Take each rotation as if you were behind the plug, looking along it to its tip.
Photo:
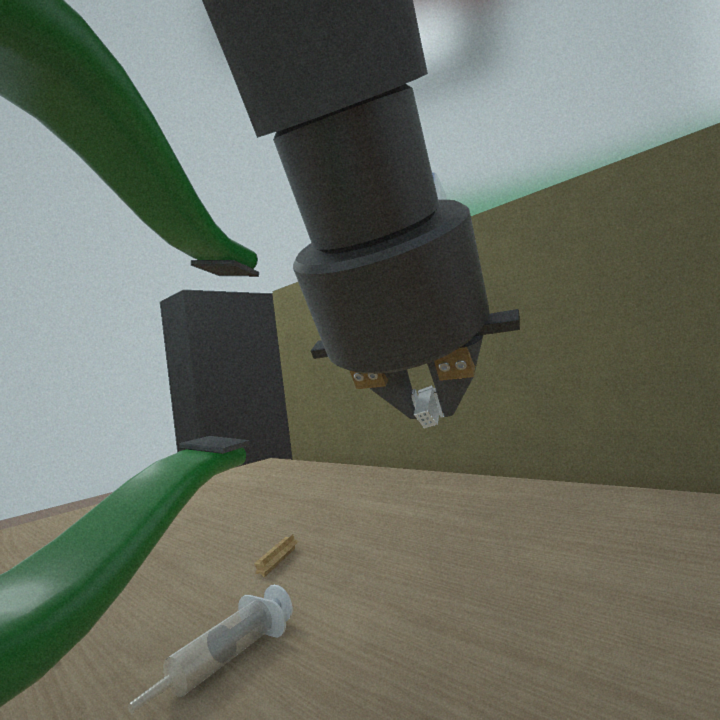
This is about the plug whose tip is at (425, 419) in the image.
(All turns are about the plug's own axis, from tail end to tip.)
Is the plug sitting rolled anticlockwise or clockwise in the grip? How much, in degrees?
16° clockwise
